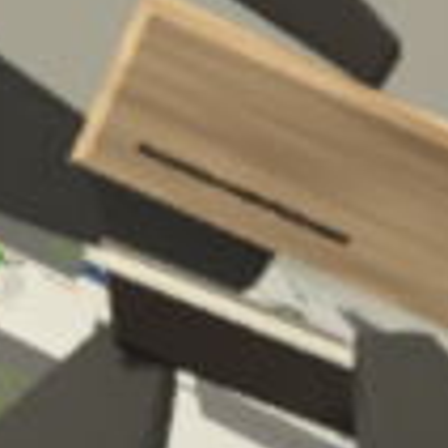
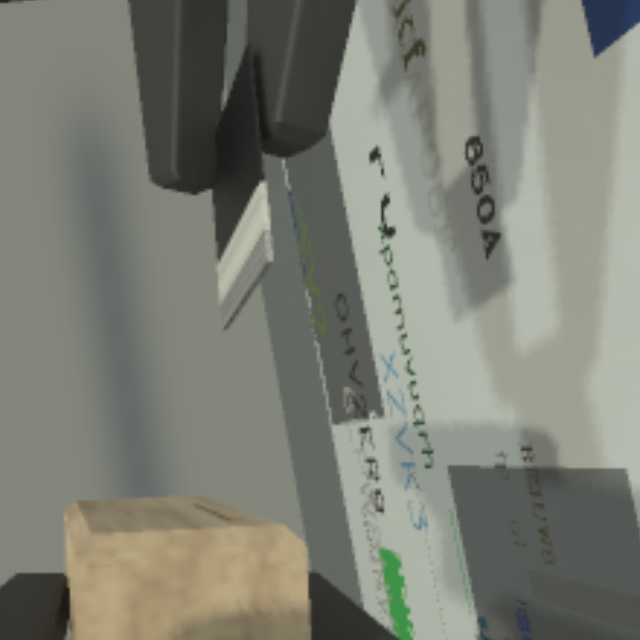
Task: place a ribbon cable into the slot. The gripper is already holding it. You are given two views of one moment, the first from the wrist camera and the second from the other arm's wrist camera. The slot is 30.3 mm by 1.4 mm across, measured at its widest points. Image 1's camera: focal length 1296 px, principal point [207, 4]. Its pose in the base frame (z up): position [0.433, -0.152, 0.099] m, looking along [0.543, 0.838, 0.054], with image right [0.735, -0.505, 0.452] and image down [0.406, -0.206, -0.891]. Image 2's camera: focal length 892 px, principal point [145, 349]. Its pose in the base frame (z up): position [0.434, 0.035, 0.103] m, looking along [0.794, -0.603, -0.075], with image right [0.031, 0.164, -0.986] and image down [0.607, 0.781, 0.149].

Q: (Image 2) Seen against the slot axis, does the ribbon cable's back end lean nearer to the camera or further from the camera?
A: Further

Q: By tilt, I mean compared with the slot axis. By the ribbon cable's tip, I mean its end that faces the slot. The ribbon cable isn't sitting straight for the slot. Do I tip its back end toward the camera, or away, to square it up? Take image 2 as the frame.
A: Toward

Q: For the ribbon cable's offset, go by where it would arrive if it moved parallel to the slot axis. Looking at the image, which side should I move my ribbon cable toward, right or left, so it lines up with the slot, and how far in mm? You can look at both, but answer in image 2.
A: Left, 5 mm

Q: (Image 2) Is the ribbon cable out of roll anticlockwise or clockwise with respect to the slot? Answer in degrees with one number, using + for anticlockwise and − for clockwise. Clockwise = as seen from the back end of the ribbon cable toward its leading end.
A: -0.3

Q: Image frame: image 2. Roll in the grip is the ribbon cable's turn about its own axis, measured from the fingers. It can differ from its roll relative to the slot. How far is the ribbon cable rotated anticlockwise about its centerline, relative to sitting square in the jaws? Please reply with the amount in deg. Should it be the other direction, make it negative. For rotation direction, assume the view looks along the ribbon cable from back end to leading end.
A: -24.2

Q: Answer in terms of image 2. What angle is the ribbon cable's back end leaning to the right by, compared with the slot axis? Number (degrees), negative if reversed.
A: -1.9

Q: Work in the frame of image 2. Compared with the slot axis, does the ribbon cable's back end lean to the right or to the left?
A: Left
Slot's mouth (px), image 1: [243, 195]
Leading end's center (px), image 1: [223, 291]
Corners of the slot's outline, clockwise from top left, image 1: [140, 142], [350, 238], [346, 247], [136, 152]
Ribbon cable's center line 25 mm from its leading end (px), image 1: [260, 384]
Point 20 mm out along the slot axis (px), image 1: [246, 232]
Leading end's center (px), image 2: [244, 299]
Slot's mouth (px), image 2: [213, 511]
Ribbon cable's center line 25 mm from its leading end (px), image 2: [229, 128]
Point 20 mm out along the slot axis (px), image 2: [206, 357]
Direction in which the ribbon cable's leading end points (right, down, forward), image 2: [0.06, 0.97, -0.24]
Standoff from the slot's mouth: 28 mm
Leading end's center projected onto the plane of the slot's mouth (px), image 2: [255, 509]
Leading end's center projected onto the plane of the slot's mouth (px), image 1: [223, 231]

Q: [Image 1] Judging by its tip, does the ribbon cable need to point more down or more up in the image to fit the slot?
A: down

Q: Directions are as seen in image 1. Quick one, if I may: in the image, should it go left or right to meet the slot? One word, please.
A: right

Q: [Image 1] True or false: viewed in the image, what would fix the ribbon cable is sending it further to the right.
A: True
